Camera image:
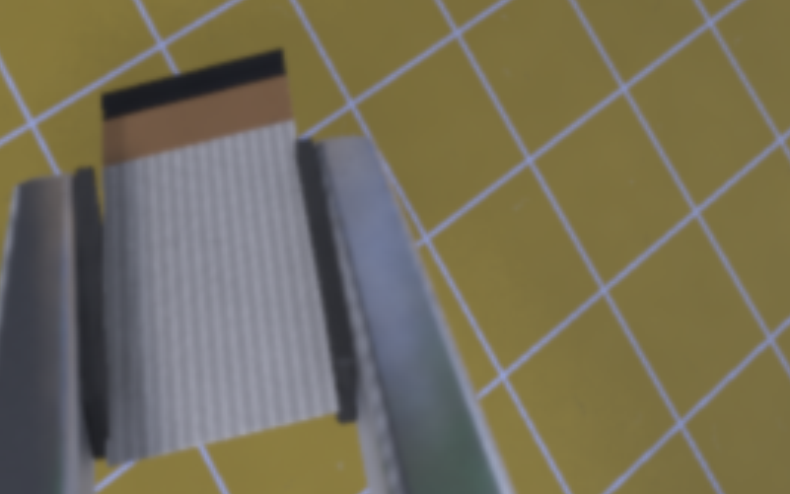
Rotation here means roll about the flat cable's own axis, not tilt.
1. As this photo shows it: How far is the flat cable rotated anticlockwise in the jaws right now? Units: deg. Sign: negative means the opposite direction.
11

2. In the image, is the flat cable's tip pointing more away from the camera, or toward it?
away

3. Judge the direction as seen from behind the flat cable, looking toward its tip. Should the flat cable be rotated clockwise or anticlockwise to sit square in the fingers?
clockwise
